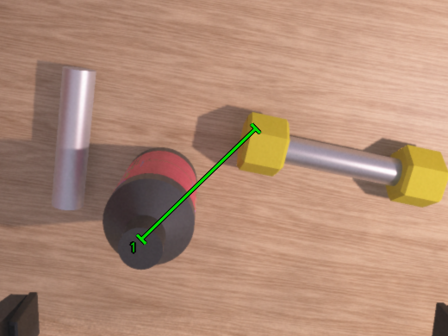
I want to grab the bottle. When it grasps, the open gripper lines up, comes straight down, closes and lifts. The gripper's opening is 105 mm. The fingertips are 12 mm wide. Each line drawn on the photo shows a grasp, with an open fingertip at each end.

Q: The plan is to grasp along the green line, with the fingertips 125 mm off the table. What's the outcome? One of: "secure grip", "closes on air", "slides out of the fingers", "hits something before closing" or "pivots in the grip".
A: hits something before closing
